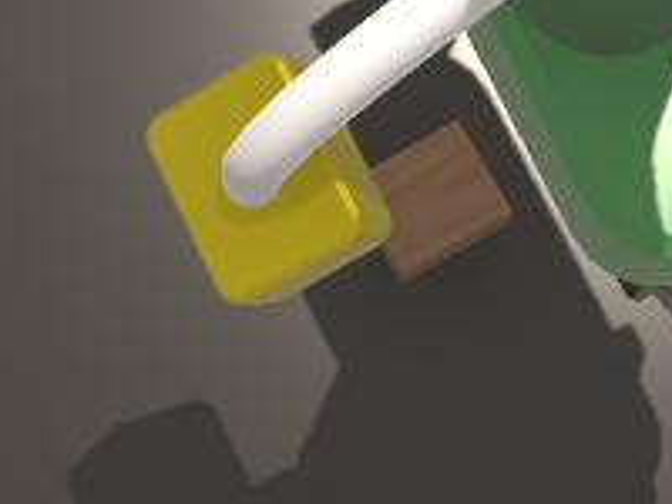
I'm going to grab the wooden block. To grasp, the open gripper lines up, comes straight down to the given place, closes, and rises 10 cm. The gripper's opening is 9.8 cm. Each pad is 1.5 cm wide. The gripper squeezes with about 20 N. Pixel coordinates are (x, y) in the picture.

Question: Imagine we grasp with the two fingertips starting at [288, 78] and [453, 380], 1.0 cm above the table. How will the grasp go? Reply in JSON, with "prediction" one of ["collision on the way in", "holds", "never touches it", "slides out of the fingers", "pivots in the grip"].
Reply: {"prediction": "holds"}
